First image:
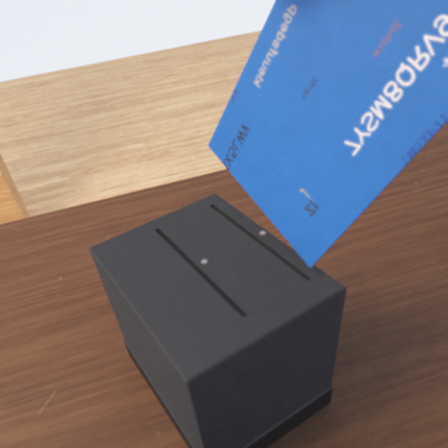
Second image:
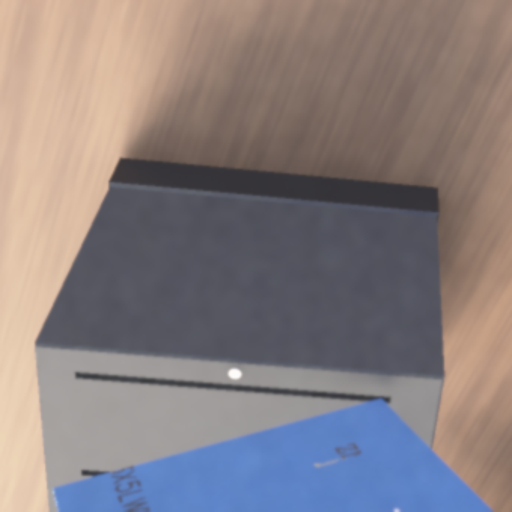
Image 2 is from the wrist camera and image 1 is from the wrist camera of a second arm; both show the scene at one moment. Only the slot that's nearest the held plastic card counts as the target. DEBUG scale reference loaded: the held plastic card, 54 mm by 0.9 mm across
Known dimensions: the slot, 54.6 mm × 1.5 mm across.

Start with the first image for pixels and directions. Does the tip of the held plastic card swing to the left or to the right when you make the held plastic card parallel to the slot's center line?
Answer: right
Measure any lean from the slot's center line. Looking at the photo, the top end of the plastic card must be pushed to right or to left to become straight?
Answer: left
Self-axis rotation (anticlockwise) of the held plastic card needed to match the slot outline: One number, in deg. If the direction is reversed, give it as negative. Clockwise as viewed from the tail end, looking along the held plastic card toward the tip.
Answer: -6.4
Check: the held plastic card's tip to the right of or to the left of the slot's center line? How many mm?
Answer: 1 mm right
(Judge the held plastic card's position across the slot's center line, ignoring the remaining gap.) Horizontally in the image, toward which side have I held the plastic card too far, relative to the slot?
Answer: The right.
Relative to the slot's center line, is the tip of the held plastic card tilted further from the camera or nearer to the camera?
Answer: further
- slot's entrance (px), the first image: (254, 237)
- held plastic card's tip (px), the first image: (256, 203)
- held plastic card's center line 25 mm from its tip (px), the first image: (299, 137)
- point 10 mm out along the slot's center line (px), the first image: (253, 212)
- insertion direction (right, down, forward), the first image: [0.10, 0.72, 0.69]
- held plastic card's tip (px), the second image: (227, 442)
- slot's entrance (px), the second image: (234, 387)
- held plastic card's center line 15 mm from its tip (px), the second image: (254, 485)
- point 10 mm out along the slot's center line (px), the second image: (225, 429)
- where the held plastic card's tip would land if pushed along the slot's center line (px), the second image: (239, 384)
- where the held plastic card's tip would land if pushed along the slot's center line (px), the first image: (258, 237)
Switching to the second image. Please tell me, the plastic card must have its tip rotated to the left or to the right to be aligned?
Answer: To the right.
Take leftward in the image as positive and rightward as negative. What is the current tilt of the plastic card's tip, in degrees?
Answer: 19.7°
